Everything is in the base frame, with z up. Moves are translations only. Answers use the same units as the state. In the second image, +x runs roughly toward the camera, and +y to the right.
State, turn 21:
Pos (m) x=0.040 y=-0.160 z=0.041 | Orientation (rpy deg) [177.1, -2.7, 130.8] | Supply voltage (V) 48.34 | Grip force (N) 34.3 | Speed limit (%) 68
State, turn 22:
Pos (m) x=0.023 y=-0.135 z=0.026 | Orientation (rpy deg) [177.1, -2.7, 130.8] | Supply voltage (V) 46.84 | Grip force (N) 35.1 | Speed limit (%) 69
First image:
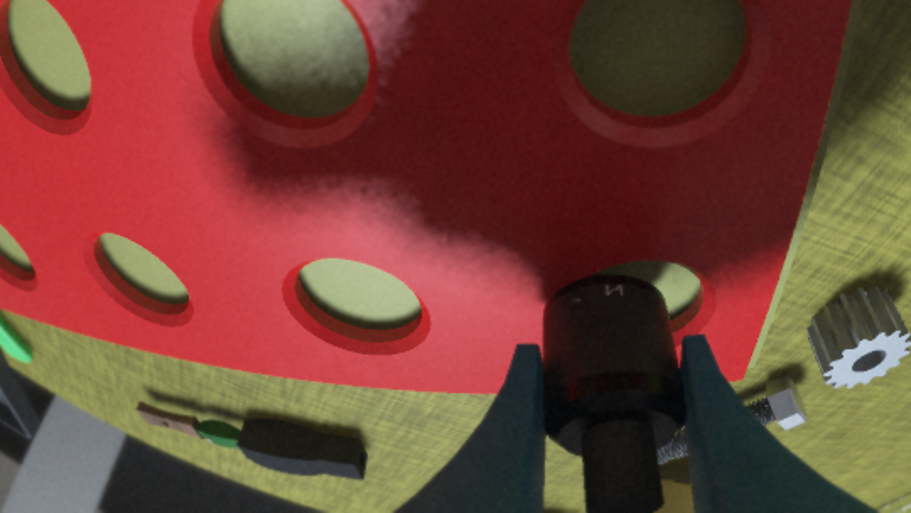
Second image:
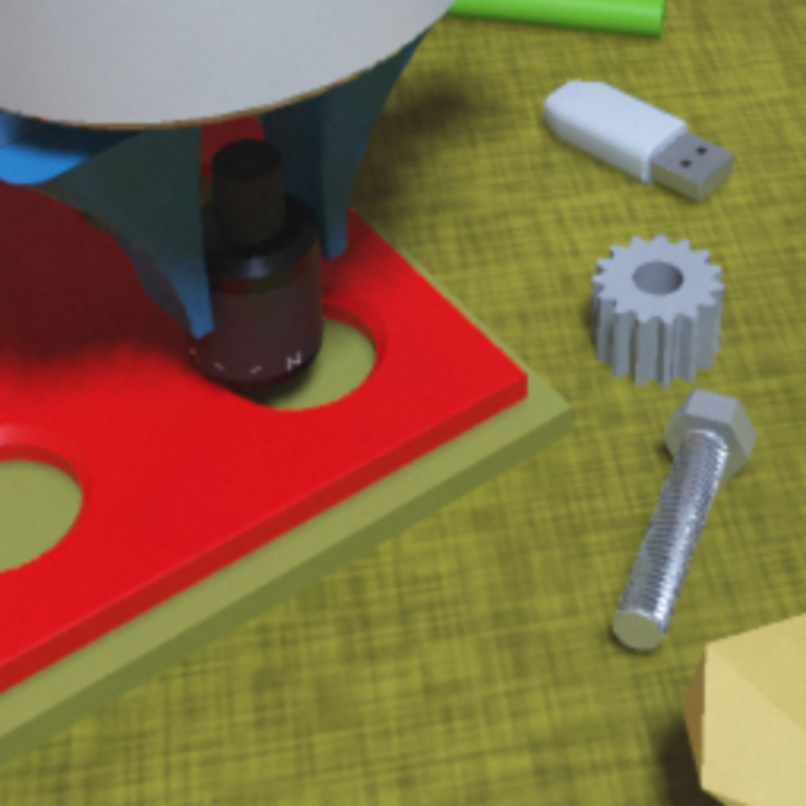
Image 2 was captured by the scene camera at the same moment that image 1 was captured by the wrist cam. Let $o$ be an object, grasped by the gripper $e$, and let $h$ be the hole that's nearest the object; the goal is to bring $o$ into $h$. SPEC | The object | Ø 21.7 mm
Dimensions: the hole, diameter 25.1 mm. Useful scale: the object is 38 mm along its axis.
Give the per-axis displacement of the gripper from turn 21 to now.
x=-0.017 y=0.025 z=-0.015
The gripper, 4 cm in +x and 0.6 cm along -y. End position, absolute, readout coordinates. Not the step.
x=0.063 y=-0.141 z=0.026
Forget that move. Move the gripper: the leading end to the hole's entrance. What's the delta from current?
x=-0.001 y=0.007 z=0.000
